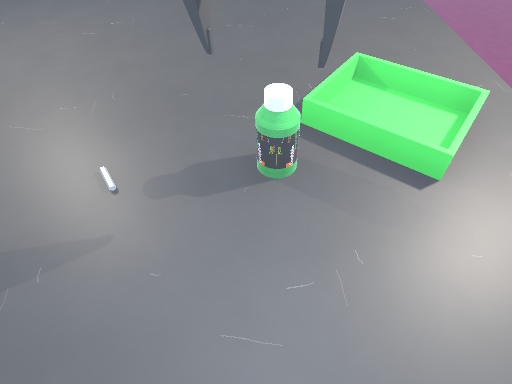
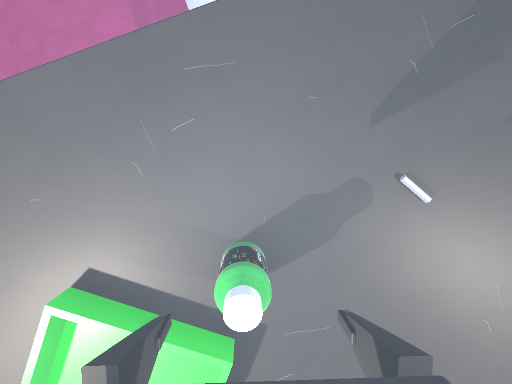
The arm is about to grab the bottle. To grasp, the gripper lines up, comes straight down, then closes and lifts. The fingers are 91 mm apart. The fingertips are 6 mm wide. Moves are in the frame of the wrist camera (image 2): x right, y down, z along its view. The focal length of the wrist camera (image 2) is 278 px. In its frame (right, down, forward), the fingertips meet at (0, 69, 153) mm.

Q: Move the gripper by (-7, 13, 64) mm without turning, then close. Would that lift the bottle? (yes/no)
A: yes

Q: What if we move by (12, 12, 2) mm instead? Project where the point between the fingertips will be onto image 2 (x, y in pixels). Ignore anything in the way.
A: (277, 335)

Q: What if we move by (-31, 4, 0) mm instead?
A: (199, 323)

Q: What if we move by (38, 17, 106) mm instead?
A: (296, 283)
